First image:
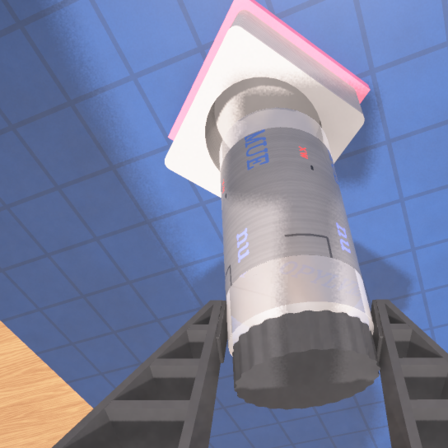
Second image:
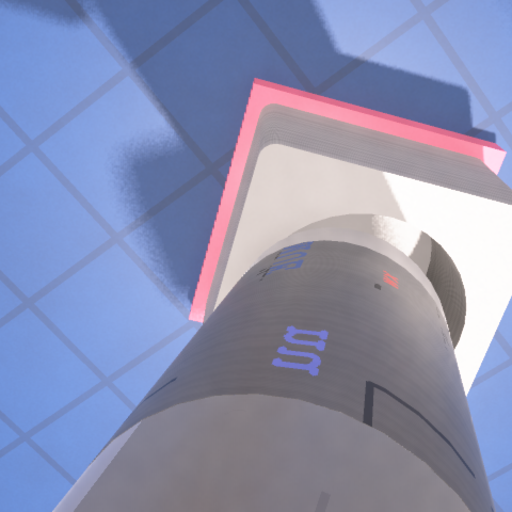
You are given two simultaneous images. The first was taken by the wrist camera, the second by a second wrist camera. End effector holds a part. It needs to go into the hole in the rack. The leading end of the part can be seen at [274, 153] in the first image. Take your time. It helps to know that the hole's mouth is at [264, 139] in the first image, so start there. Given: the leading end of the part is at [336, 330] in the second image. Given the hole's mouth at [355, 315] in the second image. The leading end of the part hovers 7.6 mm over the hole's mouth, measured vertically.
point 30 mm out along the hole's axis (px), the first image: [259, 170]
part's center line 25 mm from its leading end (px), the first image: [280, 195]
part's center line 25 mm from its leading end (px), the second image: [324, 385]
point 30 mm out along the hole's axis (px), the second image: [379, 411]
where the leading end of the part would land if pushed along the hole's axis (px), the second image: [332, 310]
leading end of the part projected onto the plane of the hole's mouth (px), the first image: [274, 146]

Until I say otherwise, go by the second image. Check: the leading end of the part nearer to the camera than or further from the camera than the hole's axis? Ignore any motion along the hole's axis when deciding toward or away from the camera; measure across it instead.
nearer

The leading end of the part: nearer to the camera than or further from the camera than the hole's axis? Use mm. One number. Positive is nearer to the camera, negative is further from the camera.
2.5

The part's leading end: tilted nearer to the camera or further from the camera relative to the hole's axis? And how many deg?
15.5° further

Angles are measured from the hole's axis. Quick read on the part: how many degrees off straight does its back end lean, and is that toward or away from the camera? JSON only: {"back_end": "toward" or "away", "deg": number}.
{"back_end": "toward", "deg": 15.5}

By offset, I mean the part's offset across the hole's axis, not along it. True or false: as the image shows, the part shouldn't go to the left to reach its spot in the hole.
True

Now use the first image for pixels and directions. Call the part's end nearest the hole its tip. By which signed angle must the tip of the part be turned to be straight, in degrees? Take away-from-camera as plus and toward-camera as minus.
+15.0°
